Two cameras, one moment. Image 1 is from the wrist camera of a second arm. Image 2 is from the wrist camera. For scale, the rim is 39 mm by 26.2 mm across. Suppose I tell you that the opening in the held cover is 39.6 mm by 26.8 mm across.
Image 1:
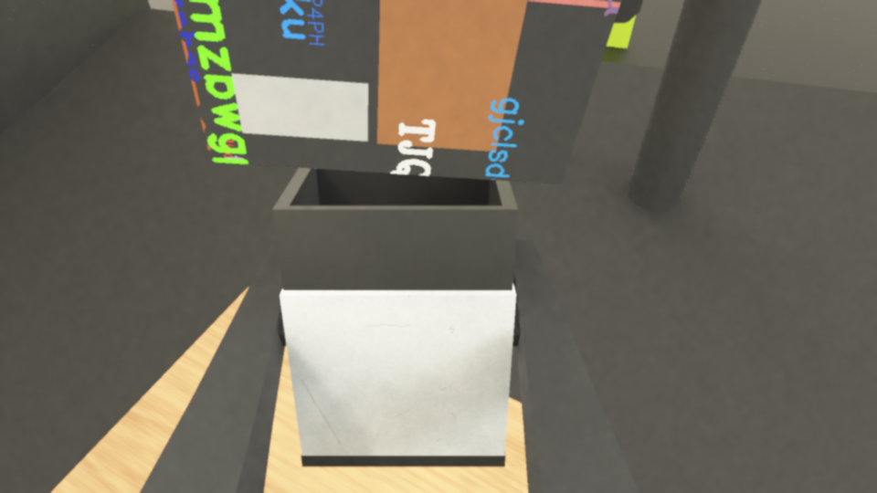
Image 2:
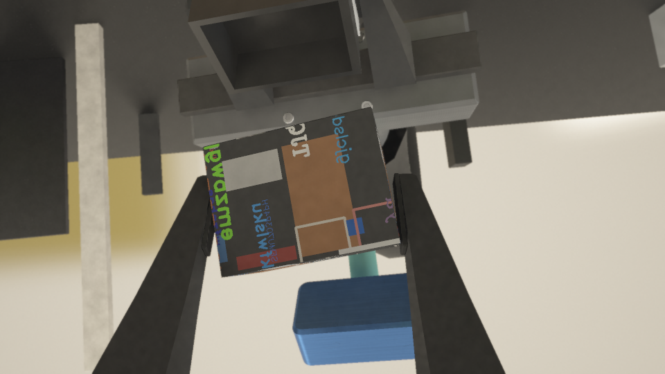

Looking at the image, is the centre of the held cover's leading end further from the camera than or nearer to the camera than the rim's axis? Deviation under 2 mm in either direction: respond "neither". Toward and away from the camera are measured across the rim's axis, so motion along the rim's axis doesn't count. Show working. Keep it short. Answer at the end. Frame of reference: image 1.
Image 1: leading end at (394, 104), rim at (399, 181)
Image 2: leading end at (299, 141), rim at (280, 49)
Let g be the gap along the axis, d the offset away from image 1's camera, and s the offset to the right in image 1
s ≈ -0.5 mm
In image 1 it looks 10.6 mm out along the axis: 0.94 g + 0.34 d = 10.6
In image 2 it looks 23.7 mm out along the axis: 0.68 g - 0.68 d - 0.27 s = 23.7
Solving: g = 17.5 mm, d = -17.2 mm
Answer: nearer

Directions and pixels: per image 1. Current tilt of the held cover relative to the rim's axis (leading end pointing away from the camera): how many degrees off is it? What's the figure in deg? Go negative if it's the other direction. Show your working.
If it were straight, the held cover would be seen about 77° from end-on
It's seen about 56° from end-on
Its rear end leans 77 - 56 = 21° nearer to the camera, so its leading end points further from the camera
Answer: 21

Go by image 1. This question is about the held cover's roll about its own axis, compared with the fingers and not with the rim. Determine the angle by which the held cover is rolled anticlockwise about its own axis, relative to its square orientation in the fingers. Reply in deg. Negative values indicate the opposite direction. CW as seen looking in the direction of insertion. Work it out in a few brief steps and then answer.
Across its leading end, its midline runs from (238, 93) to (544, 115)
Square in the fingers, that would run from (246, 79) to (546, 130)
So it's rolled about 10° anticlockwise
Answer: 10

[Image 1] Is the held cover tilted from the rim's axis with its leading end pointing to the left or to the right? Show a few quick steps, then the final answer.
Leading end at (394, 104)
10 mm back along its center line: (397, 37)
If it were straight, that would be at (392, 28)
The difference has a component of 5.1 px to the right
At about 7.74 px/mm, that's 5.1 / 7.74 = 0.7 mm
Its rear end leans asin(0.7 / 10) = 4° that way, so its leading end points to the left
Answer: left

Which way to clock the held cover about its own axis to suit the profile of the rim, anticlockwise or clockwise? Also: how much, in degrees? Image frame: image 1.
1° clockwise
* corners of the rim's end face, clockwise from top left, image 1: (304, 158), (501, 158), (518, 209), (272, 209)
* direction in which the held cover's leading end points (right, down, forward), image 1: [-0.09, 0.67, 0.74]
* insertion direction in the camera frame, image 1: [0.00, 0.89, 0.45]
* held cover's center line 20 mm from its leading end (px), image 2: (312, 213)
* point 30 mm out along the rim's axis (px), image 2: (277, 143)
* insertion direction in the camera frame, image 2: [-0.03, -0.87, 0.49]
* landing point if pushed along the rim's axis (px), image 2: (299, 93)
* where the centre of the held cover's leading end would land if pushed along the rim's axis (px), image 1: (398, 219)
